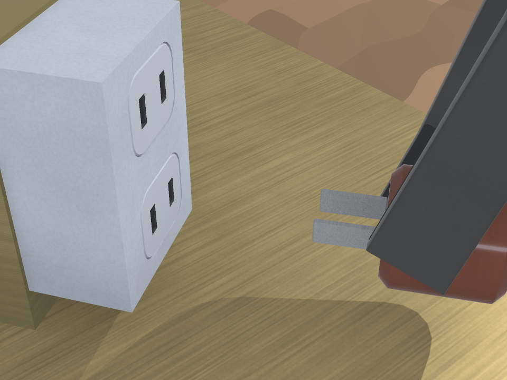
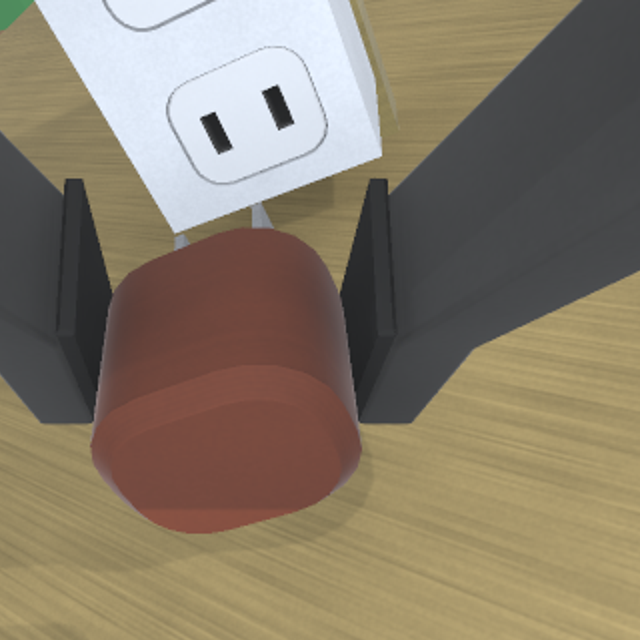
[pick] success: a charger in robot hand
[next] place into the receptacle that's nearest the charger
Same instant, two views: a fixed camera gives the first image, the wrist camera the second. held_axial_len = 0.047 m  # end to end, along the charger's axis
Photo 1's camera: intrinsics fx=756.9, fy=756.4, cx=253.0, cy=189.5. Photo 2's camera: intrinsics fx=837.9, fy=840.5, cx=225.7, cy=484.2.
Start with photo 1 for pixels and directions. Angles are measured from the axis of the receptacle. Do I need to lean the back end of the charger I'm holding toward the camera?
Yes.
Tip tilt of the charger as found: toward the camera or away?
As found, the tip is tilted 3° toward the camera.
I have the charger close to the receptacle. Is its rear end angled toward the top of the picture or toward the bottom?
Top
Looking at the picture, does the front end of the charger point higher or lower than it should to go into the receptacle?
lower
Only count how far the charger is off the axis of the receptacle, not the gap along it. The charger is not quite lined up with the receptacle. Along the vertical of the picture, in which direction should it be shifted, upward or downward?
Downward
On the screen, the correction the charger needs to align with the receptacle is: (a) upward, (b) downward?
(b) downward
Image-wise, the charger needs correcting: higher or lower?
Lower
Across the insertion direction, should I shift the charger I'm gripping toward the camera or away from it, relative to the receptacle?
I should shift it away from the camera.
